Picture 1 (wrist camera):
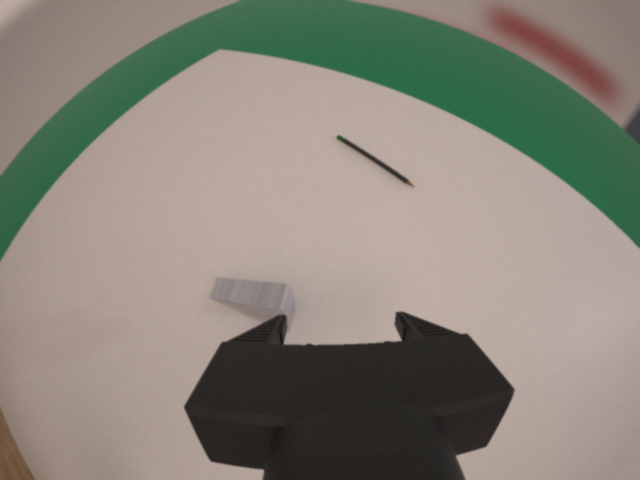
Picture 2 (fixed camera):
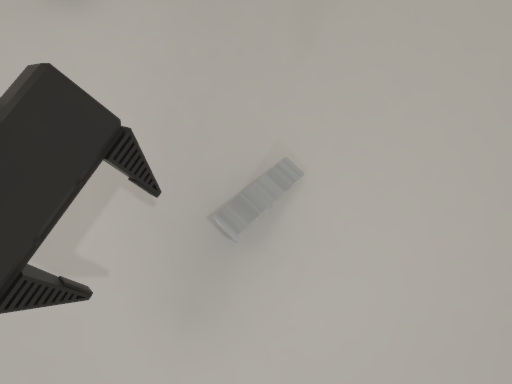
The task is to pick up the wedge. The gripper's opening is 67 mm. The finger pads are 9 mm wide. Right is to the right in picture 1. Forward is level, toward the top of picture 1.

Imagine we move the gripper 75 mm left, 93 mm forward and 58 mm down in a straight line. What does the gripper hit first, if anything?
Nothing
